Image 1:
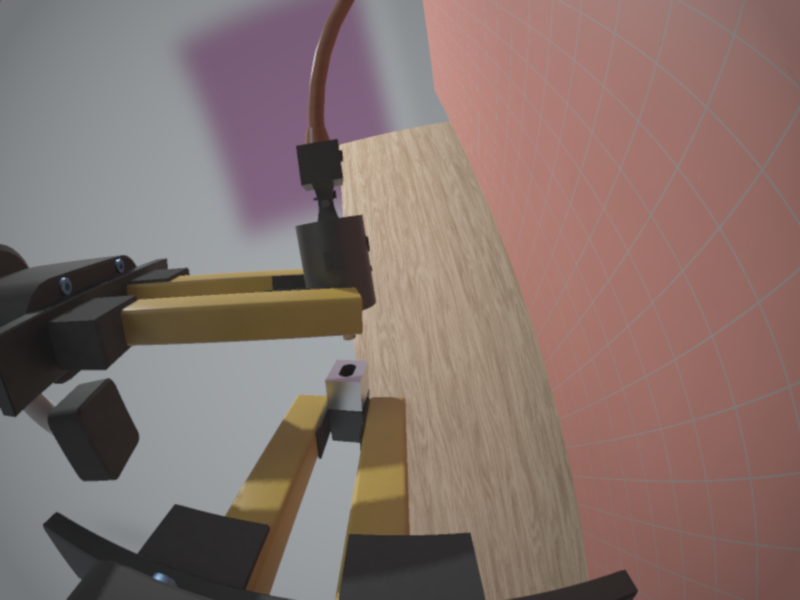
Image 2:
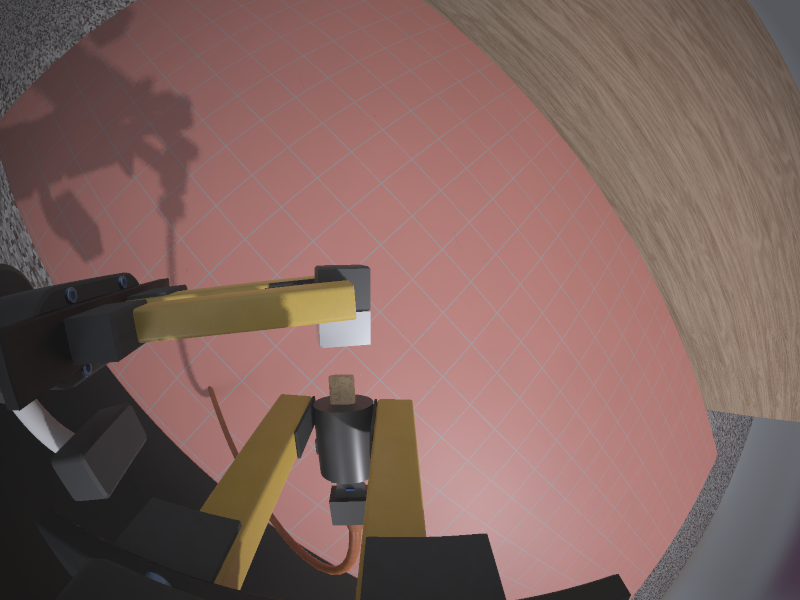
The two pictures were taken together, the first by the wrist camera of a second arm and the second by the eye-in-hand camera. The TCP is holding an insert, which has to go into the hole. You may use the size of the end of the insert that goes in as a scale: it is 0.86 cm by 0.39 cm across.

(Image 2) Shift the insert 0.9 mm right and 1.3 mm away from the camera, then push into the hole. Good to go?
No. That move goes the wrong way. Swing the insert's back end 7.7 degrees away from the camera, pivoting on its leading end. Turn it 14.1 degrees clockwise, as seen from its back end. Shift the insert 0.9 mm right and 1.3 mm toward the camera. Then guide it straight in.

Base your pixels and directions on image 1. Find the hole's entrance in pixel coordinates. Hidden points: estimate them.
[347, 370]

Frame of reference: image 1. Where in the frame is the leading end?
[349, 335]

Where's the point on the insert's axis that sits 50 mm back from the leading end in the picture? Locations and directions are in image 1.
[321, 171]

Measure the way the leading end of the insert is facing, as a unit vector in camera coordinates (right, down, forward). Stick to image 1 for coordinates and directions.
[0.14, 0.96, 0.24]

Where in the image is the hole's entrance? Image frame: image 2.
[342, 341]

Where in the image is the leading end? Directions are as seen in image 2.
[341, 375]

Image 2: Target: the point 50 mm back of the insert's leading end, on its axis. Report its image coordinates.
[352, 501]

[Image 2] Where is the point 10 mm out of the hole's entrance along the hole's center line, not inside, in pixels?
[343, 371]

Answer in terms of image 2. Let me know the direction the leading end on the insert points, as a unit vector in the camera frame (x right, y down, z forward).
[-0.04, -1.00, -0.02]

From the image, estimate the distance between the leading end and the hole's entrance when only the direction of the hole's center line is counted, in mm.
12.2 mm

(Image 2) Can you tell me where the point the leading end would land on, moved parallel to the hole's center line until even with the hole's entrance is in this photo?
[339, 340]

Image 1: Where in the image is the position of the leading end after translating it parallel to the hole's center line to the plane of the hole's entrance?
[351, 371]
